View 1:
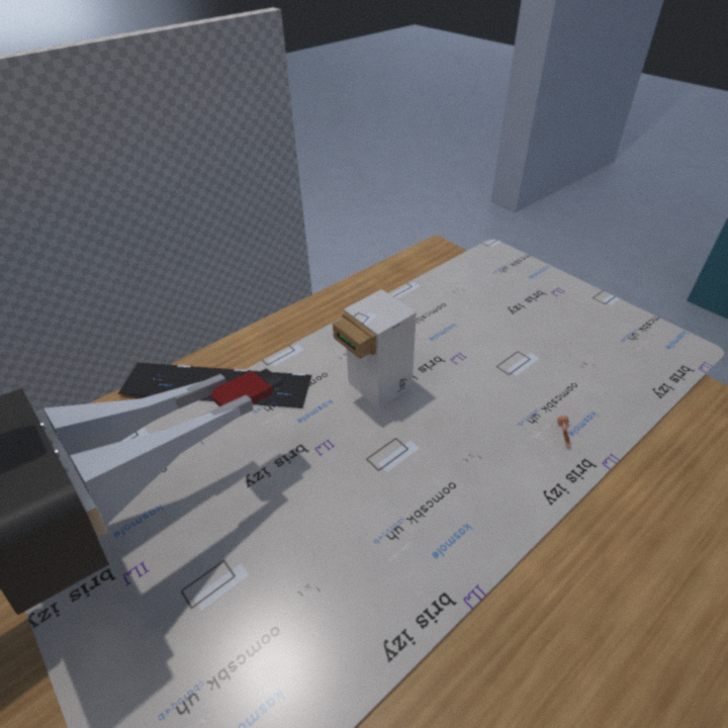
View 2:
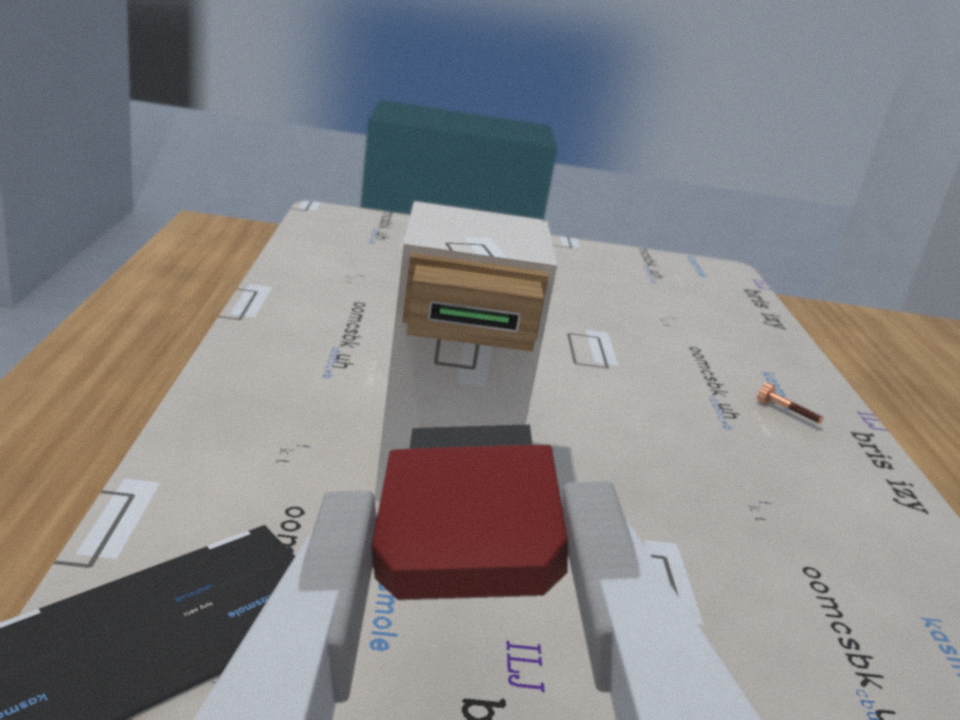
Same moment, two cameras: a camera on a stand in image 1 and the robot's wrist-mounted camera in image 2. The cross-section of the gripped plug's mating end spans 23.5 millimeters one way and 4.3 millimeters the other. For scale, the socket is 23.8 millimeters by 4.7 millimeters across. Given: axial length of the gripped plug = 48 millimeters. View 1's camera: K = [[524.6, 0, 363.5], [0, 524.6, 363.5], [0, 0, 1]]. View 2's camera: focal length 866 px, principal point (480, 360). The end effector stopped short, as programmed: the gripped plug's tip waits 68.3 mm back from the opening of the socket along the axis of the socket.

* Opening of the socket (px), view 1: (346, 341)
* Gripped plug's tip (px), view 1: (275, 376)
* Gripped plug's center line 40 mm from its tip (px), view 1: (227, 399)
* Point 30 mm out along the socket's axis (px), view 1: (316, 357)
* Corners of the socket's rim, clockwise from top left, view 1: (336, 332), (355, 346), (355, 350), (337, 336)
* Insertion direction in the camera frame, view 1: [0.77, -0.46, 0.46]
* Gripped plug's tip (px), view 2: (471, 435)
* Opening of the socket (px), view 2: (474, 316)
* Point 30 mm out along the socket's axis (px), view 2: (473, 366)
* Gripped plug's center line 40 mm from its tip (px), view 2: (470, 553)
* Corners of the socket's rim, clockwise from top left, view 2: (431, 302), (518, 314), (516, 330), (429, 318)
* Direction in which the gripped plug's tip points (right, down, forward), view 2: [0.00, -0.38, 0.92]
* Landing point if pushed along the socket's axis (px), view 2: (473, 303)
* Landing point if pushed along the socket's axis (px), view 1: (345, 337)
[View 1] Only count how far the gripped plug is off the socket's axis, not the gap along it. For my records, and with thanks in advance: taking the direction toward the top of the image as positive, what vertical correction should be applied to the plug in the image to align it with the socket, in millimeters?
-3 mm
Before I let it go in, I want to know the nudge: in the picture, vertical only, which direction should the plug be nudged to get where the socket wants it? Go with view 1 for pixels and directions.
Down
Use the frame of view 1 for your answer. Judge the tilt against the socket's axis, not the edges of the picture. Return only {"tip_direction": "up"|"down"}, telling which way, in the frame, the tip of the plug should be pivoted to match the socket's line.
{"tip_direction": "up"}
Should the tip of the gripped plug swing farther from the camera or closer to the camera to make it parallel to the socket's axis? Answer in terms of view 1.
Closer
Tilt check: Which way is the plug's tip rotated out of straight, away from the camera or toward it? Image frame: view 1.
The tip is rotated 3° away from the camera.
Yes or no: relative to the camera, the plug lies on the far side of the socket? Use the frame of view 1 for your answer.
No
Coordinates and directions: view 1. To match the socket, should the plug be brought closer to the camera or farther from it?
Farther
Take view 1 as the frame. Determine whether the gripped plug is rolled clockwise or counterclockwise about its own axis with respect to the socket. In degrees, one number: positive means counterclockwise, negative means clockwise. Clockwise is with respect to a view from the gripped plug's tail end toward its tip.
10
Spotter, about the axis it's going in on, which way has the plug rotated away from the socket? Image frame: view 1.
Counterclockwise
